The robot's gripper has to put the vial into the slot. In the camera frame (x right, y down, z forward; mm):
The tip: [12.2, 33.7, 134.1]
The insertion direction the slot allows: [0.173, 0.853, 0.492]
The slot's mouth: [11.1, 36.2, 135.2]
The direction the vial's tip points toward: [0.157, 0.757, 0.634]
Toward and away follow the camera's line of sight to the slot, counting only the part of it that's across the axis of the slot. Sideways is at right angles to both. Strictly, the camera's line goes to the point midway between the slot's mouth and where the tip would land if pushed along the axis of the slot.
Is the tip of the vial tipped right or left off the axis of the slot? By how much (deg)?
left, 0.3°

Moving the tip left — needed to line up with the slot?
yes

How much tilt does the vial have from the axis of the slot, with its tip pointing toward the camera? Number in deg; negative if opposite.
-9.9
